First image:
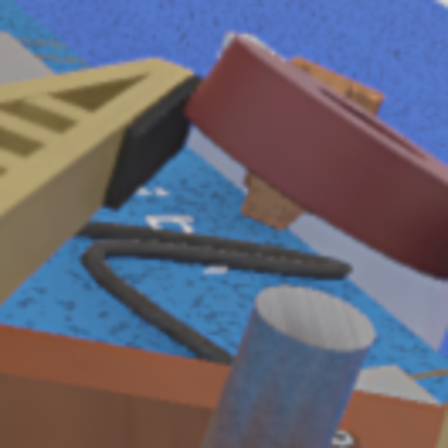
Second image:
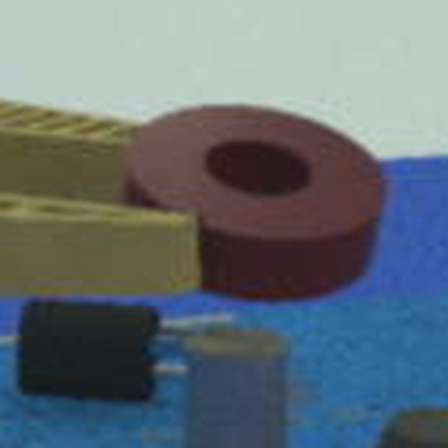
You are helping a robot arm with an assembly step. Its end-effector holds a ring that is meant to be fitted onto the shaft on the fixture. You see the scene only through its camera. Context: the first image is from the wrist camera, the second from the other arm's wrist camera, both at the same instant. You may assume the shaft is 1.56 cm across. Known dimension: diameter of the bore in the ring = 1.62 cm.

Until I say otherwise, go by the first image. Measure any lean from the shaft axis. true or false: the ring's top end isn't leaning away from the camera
false
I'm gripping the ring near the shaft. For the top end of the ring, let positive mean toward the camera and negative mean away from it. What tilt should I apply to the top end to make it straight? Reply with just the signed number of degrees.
13
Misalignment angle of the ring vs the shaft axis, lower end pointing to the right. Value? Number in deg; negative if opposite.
-13
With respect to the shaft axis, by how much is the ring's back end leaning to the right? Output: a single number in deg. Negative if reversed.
13
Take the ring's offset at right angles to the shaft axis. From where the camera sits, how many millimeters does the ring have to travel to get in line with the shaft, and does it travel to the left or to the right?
5 mm, to the right
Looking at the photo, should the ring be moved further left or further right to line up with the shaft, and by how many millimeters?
Further right, 5 mm
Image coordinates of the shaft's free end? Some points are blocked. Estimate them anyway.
(316, 317)
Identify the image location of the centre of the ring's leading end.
(322, 196)
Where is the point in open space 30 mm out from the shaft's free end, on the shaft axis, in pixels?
(399, 106)
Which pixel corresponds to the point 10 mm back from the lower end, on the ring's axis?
(368, 128)
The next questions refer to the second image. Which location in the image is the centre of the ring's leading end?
(247, 229)
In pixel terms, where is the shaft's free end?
(238, 342)
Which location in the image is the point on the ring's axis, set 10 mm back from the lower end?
(256, 171)
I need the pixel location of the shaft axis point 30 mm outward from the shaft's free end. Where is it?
(243, 144)
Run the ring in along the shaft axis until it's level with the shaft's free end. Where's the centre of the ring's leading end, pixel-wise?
(244, 332)
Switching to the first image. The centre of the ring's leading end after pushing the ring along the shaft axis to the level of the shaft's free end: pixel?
(279, 308)
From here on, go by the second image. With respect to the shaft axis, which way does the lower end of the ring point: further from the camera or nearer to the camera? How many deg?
Further, 17°
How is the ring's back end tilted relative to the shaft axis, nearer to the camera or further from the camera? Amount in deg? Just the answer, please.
Nearer, 17°
